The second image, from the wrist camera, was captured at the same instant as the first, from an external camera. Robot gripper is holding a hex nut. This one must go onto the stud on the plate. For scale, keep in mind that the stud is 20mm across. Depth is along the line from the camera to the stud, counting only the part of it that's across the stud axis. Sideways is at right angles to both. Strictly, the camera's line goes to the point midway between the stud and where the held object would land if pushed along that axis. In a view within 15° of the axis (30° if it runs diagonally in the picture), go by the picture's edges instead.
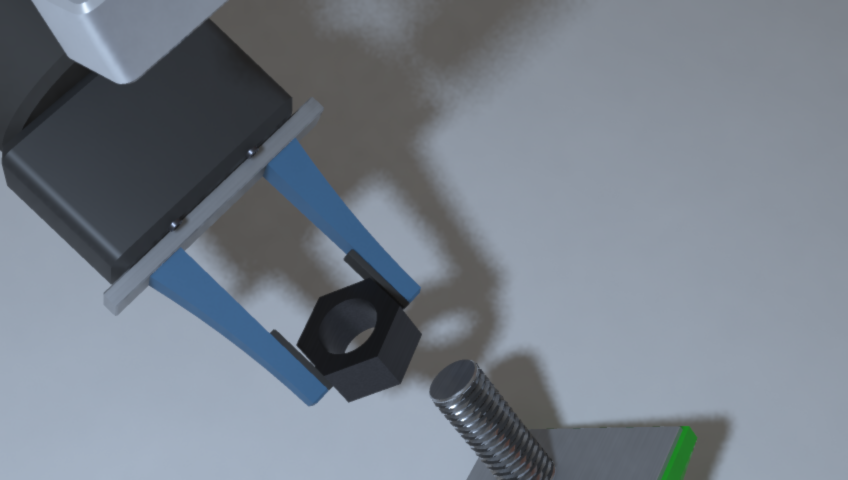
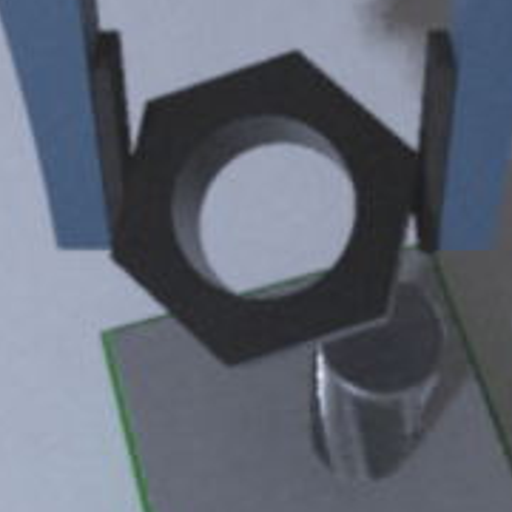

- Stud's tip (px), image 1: [452, 379]
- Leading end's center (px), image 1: [371, 353]
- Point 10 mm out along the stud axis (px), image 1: [435, 359]
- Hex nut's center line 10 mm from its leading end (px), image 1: [357, 337]
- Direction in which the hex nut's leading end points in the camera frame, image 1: [0.42, 0.58, 0.70]
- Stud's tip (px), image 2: [381, 334]
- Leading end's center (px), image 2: [280, 224]
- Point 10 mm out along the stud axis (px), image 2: [385, 309]
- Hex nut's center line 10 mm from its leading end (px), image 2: [270, 214]
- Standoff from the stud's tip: 0.0265 m
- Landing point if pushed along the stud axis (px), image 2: [282, 301]
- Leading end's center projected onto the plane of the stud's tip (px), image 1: [416, 407]
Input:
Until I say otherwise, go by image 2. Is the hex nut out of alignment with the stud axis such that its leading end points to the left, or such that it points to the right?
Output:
Right
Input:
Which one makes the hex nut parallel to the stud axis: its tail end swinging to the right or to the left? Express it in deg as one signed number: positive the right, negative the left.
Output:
4
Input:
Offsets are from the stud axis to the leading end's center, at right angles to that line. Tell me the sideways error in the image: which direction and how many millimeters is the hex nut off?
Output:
Left, 14.7 mm
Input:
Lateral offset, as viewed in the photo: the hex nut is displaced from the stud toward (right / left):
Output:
Left
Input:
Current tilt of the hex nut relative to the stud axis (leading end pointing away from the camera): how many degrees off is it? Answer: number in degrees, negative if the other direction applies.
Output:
19
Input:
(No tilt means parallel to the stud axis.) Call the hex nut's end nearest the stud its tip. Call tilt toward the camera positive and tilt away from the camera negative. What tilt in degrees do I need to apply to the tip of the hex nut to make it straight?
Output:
+19°
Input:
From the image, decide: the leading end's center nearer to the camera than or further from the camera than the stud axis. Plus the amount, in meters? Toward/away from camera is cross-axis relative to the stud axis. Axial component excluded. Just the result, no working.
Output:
Further, 0.0039 m
